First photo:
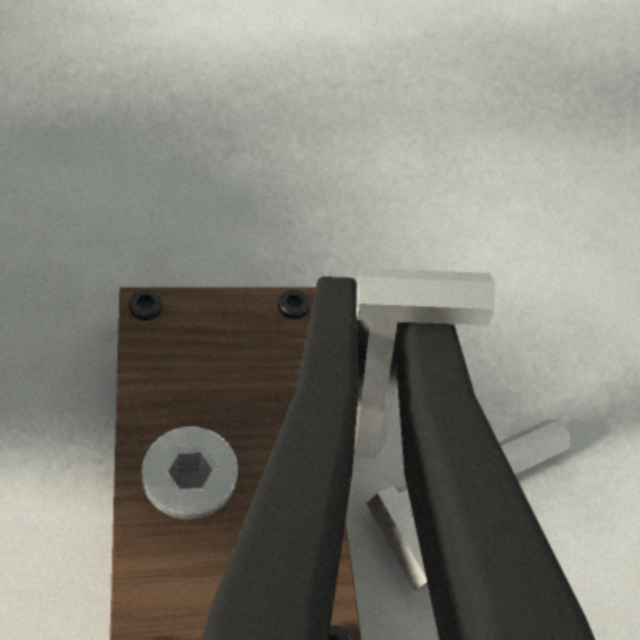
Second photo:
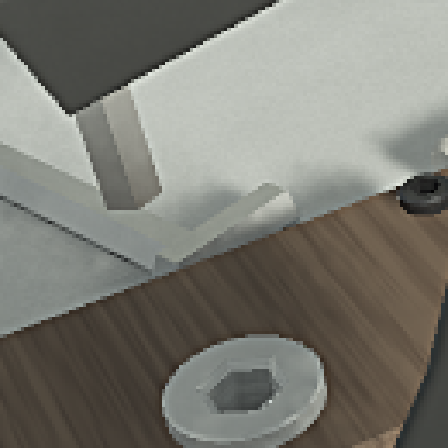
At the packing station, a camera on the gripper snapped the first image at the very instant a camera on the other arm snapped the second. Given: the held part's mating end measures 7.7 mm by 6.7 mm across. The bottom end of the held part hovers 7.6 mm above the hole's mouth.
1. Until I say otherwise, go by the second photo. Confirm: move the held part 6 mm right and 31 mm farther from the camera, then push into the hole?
No. That move goes the wrong way. Tilt the held part's top 2 degrees right and 7 degrees farther from the camera, pivoting on its tip. Turn it 9 degrees counterclockwise, as seen from its top. Move the held part 6 mm right and 31 mm closer to the camera. Then guide it straight in.
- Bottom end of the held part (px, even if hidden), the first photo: (365, 442)
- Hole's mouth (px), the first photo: (190, 468)
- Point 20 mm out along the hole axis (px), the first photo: (193, 418)
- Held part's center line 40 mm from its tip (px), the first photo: (382, 310)
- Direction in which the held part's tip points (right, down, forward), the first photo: [-0.03, 0.62, 0.78]
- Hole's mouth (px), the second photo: (242, 384)
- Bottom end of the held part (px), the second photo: (132, 193)
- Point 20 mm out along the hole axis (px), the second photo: (205, 233)
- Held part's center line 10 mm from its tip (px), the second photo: (111, 129)
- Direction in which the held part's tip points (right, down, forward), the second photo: [0.10, 0.75, 0.66]
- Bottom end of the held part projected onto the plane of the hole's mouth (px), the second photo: (146, 245)
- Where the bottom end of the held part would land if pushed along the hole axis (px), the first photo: (358, 460)
